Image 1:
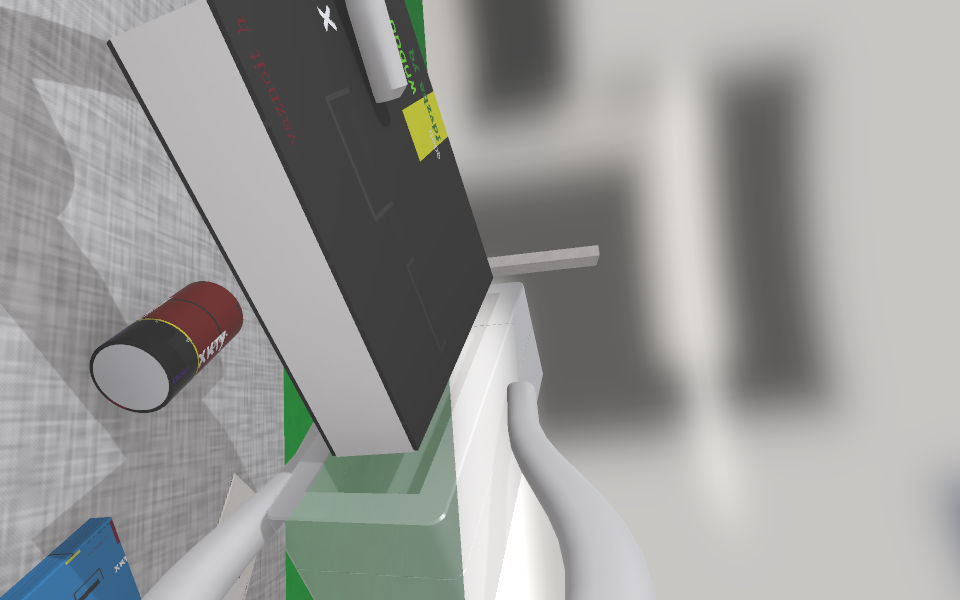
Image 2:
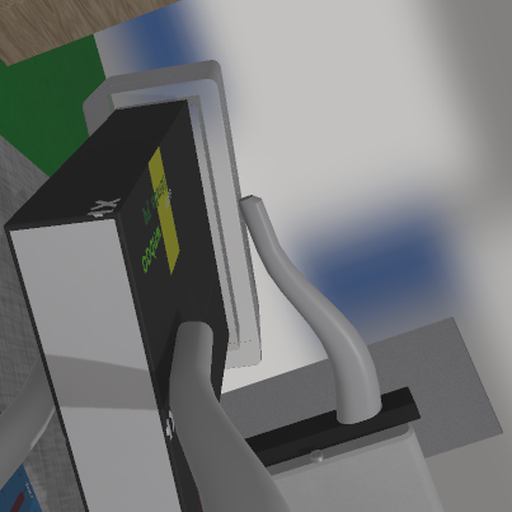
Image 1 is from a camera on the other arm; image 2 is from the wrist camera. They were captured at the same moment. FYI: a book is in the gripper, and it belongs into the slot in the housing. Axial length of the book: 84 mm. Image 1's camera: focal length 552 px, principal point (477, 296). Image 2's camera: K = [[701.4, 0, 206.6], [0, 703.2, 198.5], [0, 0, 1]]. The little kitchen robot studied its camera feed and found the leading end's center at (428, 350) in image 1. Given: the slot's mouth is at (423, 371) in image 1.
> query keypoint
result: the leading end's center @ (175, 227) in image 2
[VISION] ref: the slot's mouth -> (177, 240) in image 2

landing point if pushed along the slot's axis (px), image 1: (431, 359)
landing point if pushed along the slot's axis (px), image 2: (176, 224)
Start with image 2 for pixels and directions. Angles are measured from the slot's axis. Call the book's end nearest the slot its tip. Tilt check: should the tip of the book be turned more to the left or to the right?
left
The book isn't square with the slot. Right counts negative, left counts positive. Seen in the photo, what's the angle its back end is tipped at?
3.3°
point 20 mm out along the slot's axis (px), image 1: (400, 304)
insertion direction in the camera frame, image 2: [0.04, -0.34, 0.94]
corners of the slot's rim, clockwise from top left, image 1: (425, 300), (500, 292), (419, 494), (304, 492)
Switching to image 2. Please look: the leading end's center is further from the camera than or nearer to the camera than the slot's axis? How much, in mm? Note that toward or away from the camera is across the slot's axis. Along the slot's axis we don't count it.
nearer, 5.1 mm
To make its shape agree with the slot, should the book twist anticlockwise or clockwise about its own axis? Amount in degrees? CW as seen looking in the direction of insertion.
0.0°
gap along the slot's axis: 2.8 mm
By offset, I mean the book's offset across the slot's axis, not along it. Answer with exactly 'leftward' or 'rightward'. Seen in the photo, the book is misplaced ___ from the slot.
leftward
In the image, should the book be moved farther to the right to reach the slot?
Yes
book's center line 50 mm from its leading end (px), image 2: (143, 313)
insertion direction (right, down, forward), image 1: [0.23, 0.87, 0.44]
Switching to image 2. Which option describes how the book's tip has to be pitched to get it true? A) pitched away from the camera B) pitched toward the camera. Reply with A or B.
A
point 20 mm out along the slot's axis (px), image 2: (171, 269)
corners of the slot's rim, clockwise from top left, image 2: (108, 118), (196, 104), (239, 349), (160, 359)
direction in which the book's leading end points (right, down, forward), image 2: [0.11, -0.35, 0.93]
